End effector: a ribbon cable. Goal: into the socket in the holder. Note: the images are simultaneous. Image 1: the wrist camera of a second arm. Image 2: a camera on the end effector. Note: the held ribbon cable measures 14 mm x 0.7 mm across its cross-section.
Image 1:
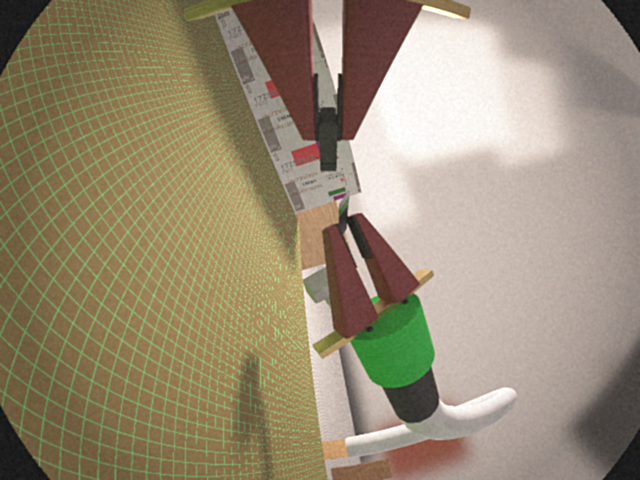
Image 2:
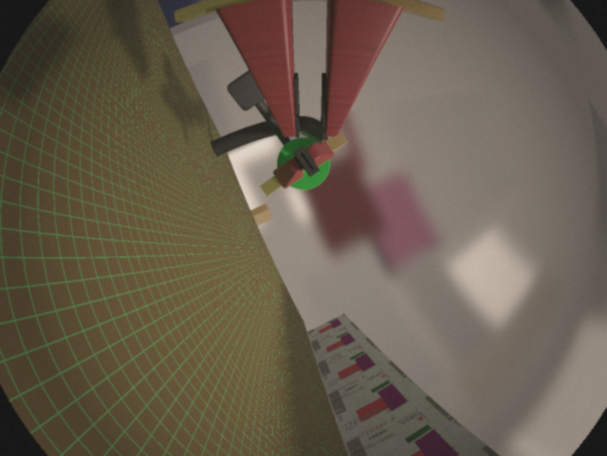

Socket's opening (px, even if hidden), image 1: [328, 160]
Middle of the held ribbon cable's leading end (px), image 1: [344, 197]
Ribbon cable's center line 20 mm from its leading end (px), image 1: [343, 220]
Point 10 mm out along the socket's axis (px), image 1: [328, 174]
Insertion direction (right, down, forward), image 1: [-0.01, -0.57, -0.82]
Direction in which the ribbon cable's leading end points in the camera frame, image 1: [-0.01, -0.63, -0.78]
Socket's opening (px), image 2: [306, 161]
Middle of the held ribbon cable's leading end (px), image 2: [311, 138]
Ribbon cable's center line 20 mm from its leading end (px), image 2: [311, 130]
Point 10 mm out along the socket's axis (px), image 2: [307, 160]
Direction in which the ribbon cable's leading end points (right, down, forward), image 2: [0.00, -0.19, 0.98]
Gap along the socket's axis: 19.8 mm
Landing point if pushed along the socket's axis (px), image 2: [310, 143]
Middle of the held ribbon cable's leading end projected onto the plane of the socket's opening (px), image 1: [346, 170]
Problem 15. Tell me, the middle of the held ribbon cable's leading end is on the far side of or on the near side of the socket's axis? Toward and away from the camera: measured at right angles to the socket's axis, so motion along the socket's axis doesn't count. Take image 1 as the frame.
Near side
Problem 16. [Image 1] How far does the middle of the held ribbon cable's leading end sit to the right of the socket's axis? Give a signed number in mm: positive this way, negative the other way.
9.7
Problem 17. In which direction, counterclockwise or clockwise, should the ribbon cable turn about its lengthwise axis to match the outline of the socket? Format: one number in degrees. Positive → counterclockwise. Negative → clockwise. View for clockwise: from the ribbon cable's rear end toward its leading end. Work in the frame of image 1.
-28
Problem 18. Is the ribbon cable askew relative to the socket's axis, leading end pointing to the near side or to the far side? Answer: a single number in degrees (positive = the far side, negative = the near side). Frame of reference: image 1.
4
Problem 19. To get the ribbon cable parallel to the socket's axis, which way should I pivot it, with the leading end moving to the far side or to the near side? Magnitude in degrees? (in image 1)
4 degrees to the near side
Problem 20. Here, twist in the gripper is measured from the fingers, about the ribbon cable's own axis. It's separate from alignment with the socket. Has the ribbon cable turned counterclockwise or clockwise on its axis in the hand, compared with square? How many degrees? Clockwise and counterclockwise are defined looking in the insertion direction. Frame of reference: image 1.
29 degrees clockwise
